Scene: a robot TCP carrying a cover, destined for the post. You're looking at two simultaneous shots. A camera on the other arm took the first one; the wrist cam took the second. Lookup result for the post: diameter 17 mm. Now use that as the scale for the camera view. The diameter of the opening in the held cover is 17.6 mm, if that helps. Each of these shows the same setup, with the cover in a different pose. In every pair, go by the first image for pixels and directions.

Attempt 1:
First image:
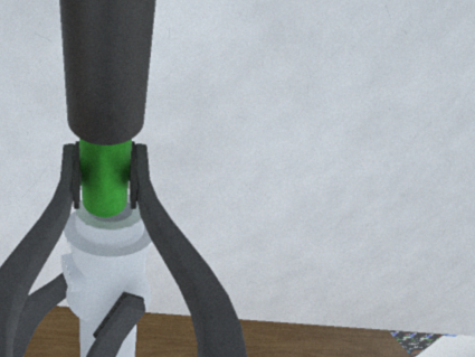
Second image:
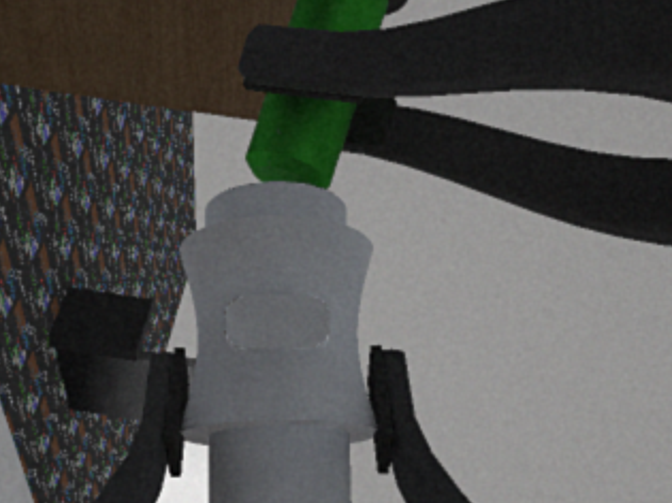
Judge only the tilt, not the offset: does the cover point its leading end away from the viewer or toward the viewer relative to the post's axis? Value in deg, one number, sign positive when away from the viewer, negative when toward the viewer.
19.3

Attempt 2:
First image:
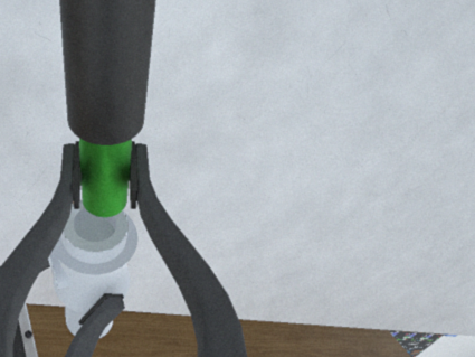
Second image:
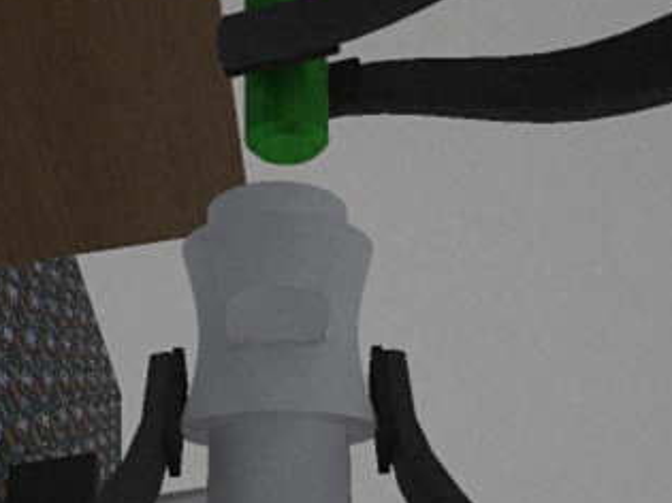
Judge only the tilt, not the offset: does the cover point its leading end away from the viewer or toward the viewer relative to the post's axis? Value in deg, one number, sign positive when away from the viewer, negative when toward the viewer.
0.4

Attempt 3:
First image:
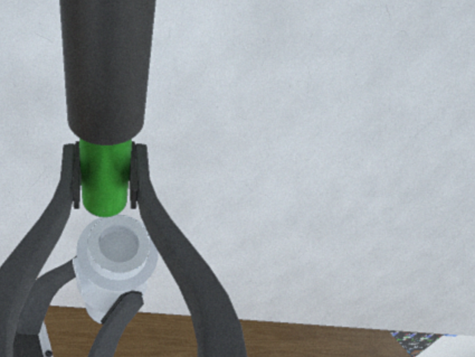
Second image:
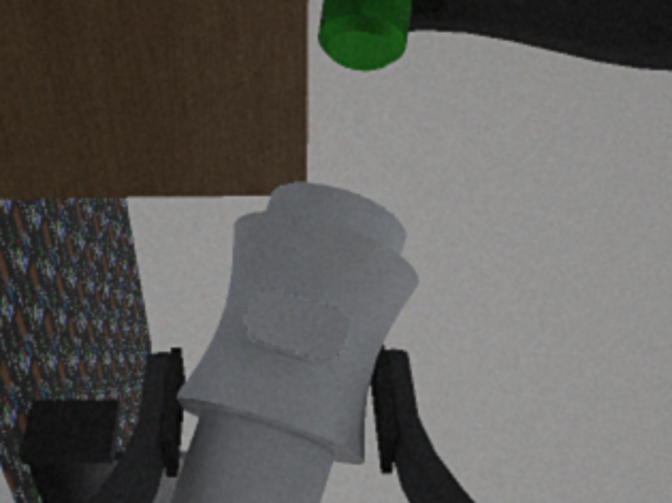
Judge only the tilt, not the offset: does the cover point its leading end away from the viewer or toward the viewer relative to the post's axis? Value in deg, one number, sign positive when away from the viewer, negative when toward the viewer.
-9.3

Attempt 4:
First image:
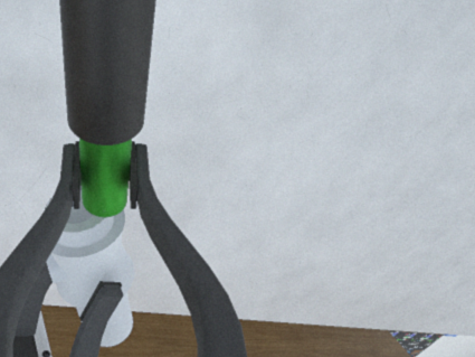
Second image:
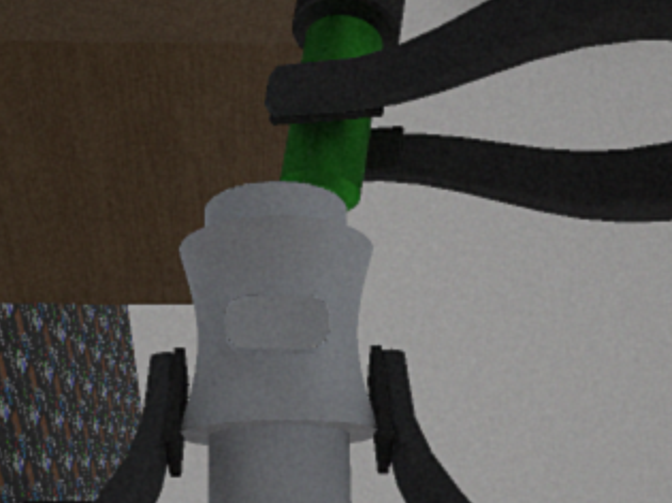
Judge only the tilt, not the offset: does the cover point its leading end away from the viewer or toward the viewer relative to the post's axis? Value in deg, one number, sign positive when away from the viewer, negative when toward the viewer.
7.8
